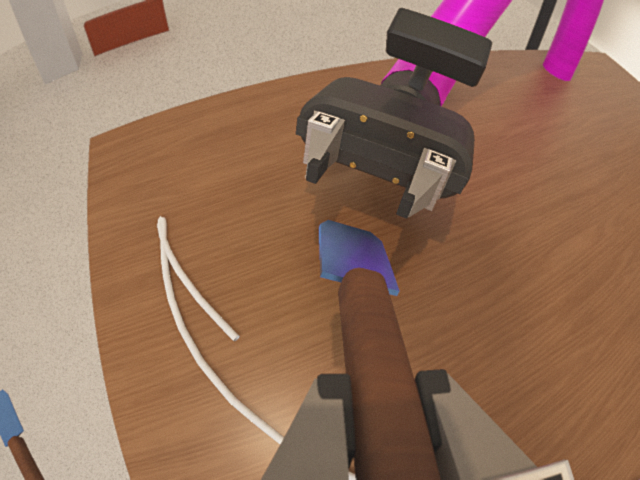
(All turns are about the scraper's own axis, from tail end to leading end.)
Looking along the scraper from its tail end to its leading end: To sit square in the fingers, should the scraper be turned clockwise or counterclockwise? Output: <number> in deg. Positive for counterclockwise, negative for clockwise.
16
